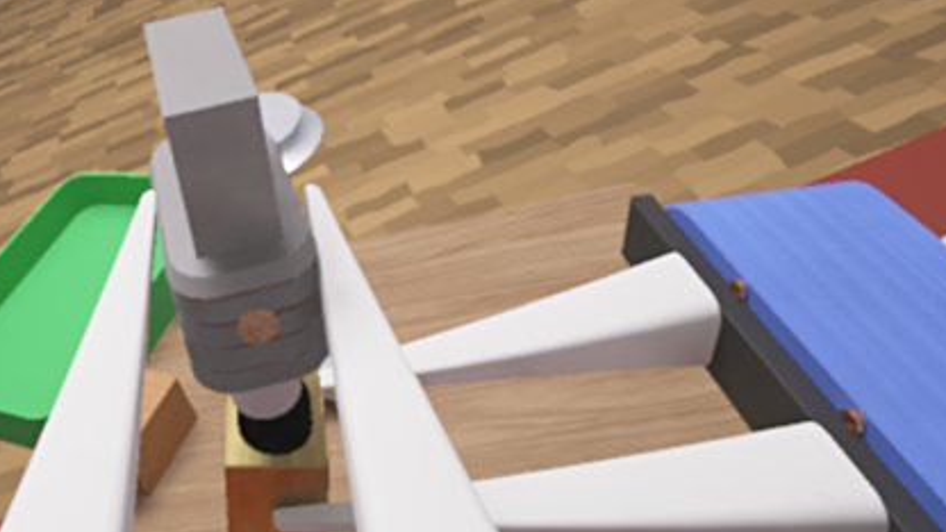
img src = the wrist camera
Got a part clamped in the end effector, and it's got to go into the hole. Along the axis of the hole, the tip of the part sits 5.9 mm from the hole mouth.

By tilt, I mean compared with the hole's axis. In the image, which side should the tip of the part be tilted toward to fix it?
Left
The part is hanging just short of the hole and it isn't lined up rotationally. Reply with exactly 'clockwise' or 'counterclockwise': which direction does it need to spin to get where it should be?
clockwise
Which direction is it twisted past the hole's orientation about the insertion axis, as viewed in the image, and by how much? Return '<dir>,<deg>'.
counterclockwise,10
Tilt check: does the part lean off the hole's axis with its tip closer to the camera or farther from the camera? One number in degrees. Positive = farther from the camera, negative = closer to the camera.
0
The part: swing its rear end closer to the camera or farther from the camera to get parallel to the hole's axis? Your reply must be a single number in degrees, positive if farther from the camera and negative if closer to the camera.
0
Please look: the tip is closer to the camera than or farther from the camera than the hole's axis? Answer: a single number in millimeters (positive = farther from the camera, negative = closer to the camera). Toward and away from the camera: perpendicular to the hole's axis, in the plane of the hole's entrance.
2.5
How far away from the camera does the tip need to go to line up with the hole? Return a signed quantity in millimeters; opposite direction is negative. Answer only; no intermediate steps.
-2.5
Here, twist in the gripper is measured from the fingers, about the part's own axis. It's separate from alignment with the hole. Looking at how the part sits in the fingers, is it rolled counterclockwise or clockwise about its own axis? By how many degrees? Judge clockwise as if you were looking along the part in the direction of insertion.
counterclockwise, 9°
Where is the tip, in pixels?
(262, 378)
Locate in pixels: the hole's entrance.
(274, 409)
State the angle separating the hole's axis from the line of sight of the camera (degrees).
39°
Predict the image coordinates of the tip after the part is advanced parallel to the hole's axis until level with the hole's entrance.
(263, 399)
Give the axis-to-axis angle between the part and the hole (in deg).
8°
